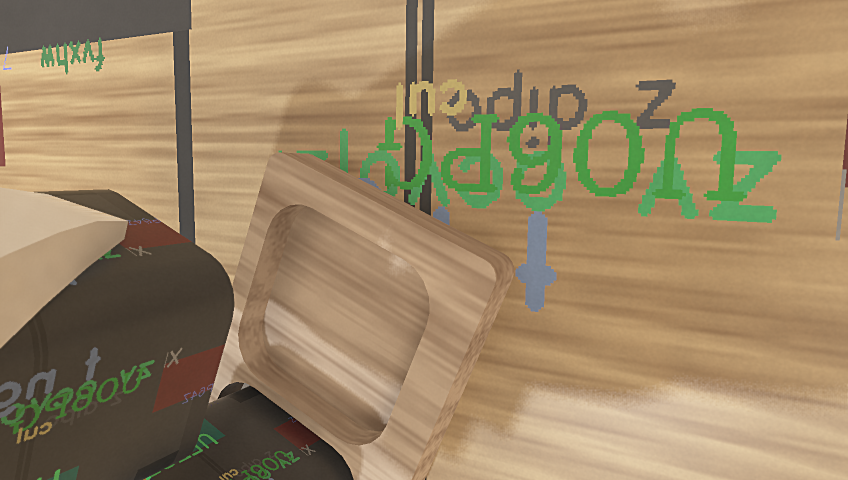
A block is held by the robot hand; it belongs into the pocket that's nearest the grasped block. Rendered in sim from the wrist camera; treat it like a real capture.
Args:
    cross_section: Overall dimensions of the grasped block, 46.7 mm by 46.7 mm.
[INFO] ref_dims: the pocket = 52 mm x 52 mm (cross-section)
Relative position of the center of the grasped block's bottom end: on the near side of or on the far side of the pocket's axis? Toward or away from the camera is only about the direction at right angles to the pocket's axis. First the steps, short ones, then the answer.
Leading end at [142, 322], pocket at [324, 324]
Gap along the axis ≈ 40.2 mm
Pushed straight in, it lands at [275, 289]
Its miss has a component of 37.9 px to the far side
Scale that way ≈ 2.92 px/mm
Offset = 37.9 / 2.92 = 13.0 mm
Final answer: far side
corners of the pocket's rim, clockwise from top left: [279, 189], [443, 282], [371, 463], [229, 357]
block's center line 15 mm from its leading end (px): [72, 340]
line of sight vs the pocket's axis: 40 degrees
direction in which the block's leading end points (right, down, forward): [0.48, -0.11, 0.87]
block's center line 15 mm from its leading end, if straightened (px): [72, 339]
